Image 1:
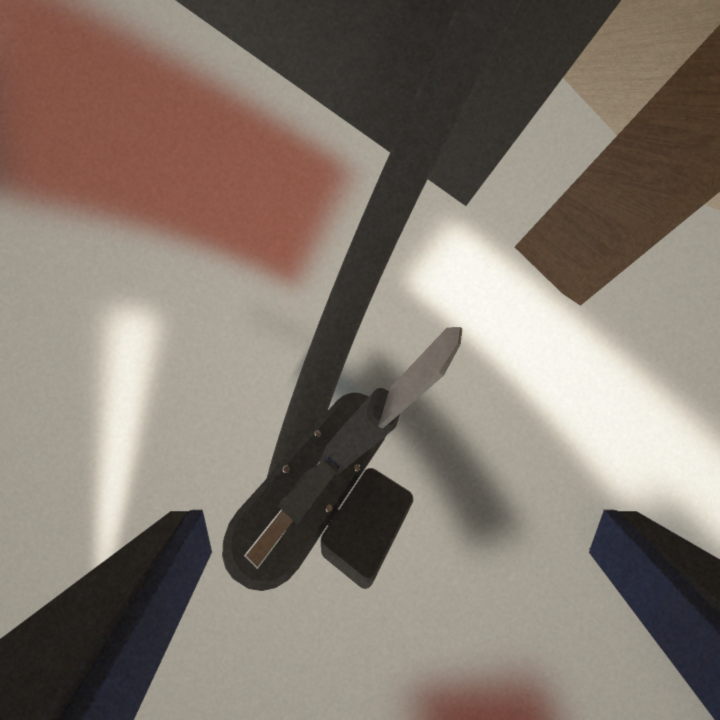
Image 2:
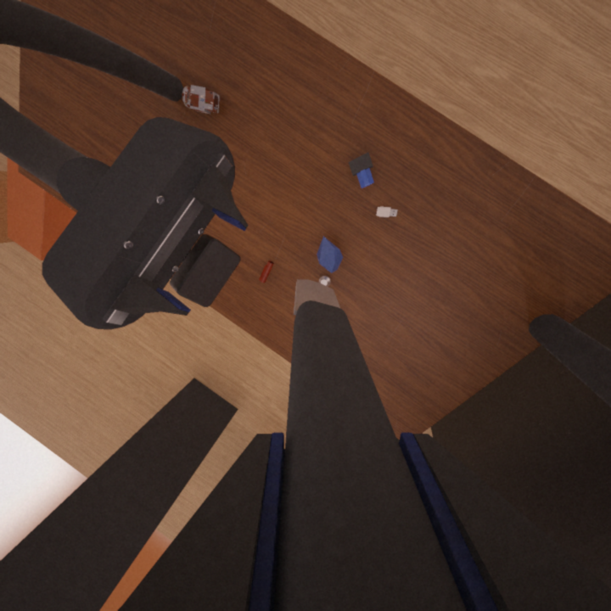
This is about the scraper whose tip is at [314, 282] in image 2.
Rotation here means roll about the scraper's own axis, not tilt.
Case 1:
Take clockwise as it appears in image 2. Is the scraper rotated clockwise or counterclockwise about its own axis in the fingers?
Clockwise
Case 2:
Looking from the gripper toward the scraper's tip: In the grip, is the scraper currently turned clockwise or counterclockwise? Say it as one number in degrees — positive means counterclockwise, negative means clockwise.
-16
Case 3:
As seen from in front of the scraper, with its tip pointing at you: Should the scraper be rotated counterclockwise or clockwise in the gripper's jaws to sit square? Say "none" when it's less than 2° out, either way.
Clockwise
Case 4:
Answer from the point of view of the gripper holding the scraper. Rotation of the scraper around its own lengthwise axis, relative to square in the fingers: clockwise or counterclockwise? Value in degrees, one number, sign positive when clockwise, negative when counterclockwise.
+16
